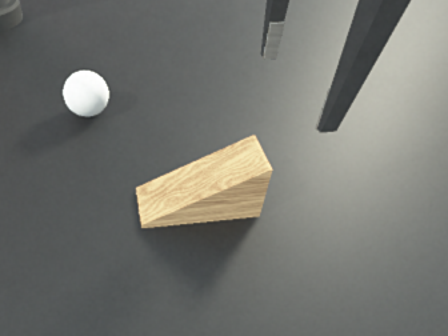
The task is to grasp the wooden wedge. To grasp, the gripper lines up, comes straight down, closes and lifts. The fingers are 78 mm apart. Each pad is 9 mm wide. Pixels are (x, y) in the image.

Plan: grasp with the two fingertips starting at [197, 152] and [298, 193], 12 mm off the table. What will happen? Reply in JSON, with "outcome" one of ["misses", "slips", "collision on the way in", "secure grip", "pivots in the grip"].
{"outcome": "slips"}
